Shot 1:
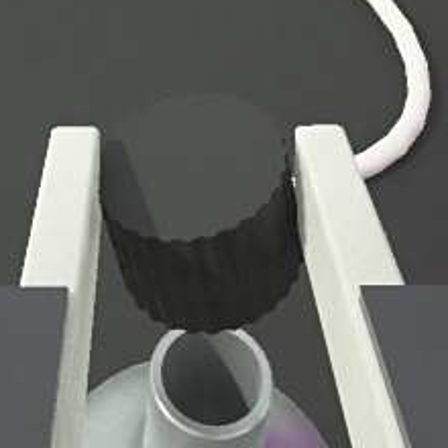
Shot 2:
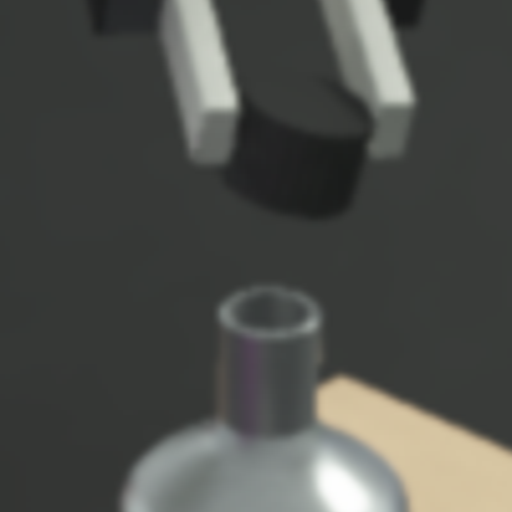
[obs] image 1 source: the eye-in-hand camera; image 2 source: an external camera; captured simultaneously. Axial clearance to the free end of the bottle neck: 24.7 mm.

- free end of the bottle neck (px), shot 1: (211, 374)
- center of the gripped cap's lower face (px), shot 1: (211, 251)
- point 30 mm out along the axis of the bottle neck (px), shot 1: (229, 232)
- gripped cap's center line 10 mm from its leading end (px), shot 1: (197, 194)
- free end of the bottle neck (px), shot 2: (269, 311)
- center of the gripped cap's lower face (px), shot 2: (284, 183)
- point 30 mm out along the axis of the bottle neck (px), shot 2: (273, 152)
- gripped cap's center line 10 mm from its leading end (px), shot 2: (300, 131)
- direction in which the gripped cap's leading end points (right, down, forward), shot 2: [-0.25, 0.88, 0.40]
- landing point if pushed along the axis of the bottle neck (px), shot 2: (281, 314)
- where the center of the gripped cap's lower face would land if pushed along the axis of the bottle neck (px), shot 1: (198, 365)

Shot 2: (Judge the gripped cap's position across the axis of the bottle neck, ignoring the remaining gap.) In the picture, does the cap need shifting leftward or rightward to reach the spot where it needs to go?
It needs shifting leftward.

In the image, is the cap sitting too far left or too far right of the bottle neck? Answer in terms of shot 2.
Right

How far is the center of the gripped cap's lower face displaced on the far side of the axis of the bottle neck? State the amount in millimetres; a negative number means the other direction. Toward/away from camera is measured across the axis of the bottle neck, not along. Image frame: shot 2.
-0.8

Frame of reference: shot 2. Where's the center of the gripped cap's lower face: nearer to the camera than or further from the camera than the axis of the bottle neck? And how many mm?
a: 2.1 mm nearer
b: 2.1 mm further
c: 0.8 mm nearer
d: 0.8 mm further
c

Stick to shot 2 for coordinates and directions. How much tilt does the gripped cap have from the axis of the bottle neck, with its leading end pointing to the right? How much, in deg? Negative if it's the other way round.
-14.4

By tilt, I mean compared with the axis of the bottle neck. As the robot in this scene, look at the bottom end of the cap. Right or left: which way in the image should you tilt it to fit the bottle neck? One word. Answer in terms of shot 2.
right
